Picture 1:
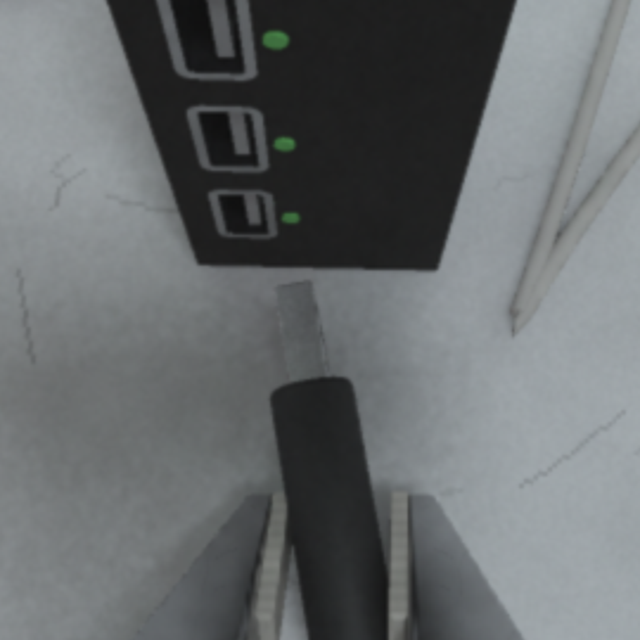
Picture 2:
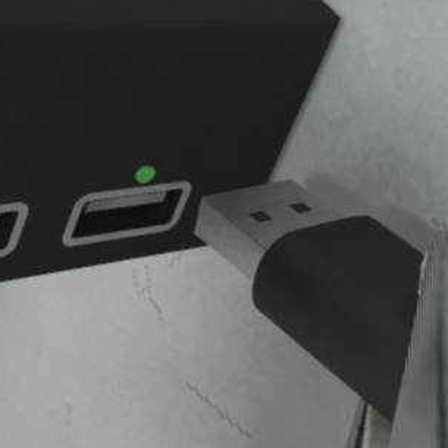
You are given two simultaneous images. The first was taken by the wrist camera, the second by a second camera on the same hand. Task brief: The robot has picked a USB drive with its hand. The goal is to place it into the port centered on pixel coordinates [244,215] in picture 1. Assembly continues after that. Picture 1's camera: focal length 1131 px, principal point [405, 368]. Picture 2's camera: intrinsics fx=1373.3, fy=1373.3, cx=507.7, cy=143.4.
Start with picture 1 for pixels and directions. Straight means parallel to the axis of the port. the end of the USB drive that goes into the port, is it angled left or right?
left

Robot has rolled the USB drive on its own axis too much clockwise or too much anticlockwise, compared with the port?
anticlockwise

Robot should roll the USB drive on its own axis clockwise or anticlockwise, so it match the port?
clockwise

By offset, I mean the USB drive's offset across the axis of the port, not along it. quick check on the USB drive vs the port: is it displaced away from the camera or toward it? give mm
away from the camera, 7 mm

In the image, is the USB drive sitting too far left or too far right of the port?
Right

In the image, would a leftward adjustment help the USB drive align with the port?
Yes

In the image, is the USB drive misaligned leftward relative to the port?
No
